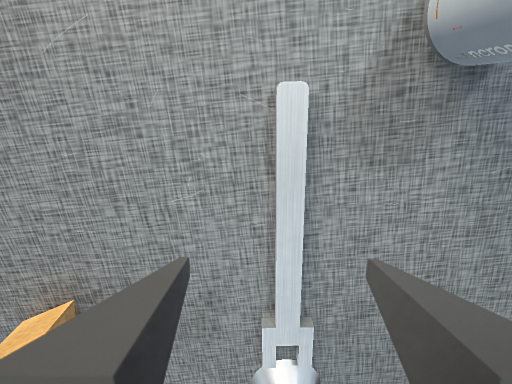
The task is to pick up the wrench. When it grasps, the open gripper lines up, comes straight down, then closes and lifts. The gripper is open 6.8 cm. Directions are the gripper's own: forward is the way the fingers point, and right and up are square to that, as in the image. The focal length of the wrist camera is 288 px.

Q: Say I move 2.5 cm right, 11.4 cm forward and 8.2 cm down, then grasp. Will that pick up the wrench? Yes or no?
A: No
